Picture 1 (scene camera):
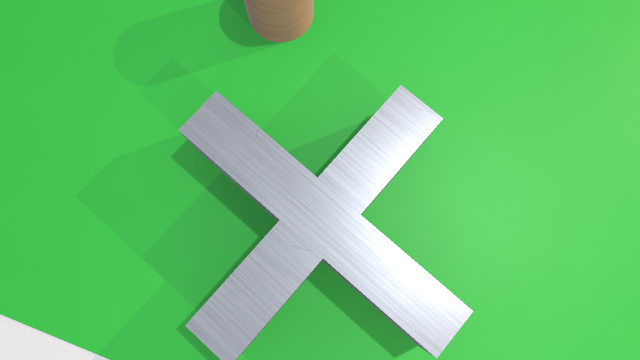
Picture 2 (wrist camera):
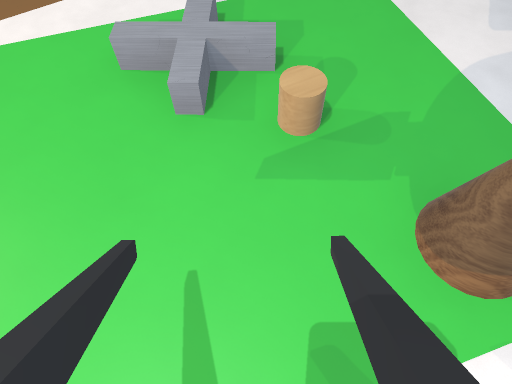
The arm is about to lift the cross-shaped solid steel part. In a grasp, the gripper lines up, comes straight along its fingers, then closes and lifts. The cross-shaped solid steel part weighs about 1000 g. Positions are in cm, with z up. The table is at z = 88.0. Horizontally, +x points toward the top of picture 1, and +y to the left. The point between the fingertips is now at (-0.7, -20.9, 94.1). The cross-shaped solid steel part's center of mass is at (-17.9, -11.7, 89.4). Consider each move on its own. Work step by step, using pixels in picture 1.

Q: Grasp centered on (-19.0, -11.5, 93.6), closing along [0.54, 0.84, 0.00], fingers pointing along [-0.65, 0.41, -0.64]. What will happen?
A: Open fingertips: (209, 177) and (424, 316)
Their height above the table: 5.6 cm
Way in: clear.
Between the pads: nothing. They close 3.1 cm to the side of it.
Answer: The fingers miss it, and close on air.

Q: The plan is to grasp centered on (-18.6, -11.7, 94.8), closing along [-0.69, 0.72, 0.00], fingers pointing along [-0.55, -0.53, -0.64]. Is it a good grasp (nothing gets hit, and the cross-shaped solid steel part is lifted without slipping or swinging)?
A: Open fingertips: (216, 326) and (416, 134)
Their height above the table: 6.8 cm
Way in: clear.
Between the pads: nothing. They close 4.6 cm to the side of it.
Answer: No
